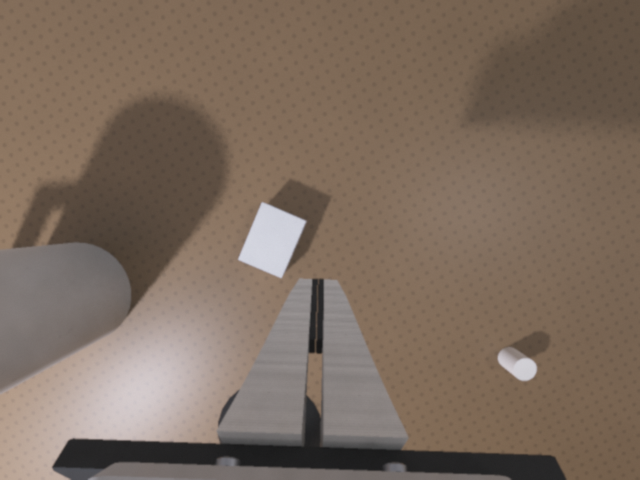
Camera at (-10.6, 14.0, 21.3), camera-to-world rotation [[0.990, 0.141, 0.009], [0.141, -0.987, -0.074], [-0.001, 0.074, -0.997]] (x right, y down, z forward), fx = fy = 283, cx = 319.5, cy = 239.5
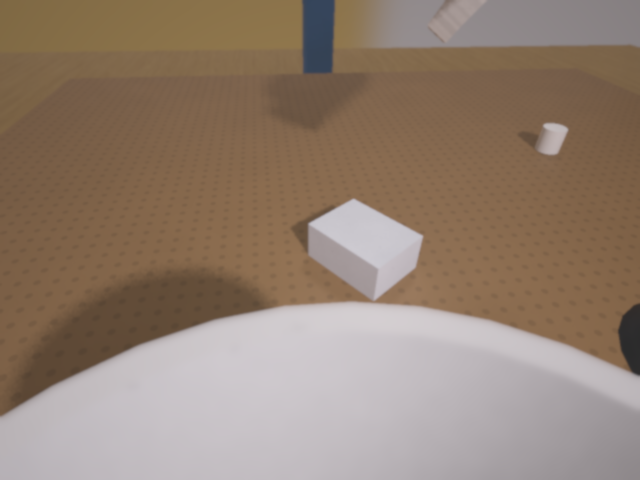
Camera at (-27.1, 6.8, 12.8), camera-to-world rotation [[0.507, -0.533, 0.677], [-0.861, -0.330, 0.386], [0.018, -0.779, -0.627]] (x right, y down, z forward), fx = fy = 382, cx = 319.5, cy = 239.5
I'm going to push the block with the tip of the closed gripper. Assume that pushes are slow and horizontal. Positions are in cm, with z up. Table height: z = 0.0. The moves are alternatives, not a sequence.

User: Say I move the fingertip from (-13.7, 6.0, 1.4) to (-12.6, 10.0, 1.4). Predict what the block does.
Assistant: It slides, and turns counterclockwise by about 10° (seen from above).

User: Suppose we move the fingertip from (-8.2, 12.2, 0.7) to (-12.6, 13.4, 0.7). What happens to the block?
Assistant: It slides, and turns counterclockwise by about 15° (seen from above).

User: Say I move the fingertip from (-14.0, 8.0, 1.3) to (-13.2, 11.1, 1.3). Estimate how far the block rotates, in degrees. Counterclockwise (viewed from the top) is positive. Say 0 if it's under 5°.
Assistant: 24

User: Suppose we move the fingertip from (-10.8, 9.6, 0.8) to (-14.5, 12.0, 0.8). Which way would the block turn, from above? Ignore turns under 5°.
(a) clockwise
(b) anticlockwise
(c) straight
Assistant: a

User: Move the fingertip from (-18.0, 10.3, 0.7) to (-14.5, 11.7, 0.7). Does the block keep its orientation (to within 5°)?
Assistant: No

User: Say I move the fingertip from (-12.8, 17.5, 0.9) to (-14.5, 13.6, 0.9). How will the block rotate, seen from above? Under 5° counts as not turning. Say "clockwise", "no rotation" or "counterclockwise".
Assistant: counterclockwise
